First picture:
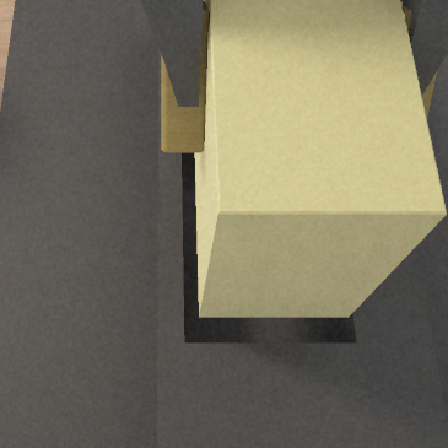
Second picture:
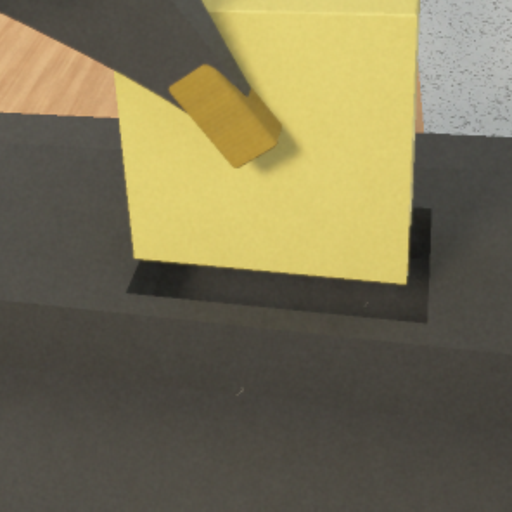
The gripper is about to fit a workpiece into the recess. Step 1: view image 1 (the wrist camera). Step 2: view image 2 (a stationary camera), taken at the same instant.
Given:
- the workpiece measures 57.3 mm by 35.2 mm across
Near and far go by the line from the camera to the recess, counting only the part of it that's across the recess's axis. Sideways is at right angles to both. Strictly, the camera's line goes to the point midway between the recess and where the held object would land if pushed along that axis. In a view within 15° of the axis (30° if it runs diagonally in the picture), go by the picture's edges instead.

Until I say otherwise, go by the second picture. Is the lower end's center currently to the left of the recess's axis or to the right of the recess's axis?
left

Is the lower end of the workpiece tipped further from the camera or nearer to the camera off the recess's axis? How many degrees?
0 degrees

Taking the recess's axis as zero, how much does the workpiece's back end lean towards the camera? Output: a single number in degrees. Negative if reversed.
0

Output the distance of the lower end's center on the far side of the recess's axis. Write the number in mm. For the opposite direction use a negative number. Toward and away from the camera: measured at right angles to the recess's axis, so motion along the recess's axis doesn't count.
0.3

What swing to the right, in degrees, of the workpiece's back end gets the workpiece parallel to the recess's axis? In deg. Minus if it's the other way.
0

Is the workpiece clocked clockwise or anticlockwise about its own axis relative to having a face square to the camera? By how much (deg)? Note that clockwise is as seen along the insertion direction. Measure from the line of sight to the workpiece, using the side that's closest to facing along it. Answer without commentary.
clockwise, 9 degrees
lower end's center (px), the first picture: (265, 207)
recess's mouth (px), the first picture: (261, 222)
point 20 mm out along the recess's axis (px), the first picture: (273, 187)
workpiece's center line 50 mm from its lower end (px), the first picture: (303, 93)
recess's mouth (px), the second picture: (284, 249)
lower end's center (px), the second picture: (277, 224)
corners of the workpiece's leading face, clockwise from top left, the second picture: (172, 173), (412, 190), (406, 285), (134, 259)
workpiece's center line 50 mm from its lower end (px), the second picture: (271, 18)
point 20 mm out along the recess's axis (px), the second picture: (281, 174)
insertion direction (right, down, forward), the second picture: [0.10, 0.89, 0.45]
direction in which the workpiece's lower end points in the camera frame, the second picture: [0.09, 0.89, 0.46]
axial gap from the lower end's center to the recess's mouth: 6.8 mm
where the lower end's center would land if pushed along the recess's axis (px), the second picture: (278, 248)
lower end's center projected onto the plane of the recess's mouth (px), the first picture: (261, 218)

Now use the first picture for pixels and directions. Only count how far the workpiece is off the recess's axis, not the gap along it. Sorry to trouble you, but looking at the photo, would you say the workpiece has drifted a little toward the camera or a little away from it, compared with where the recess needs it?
away

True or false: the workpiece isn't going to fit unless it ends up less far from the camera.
True
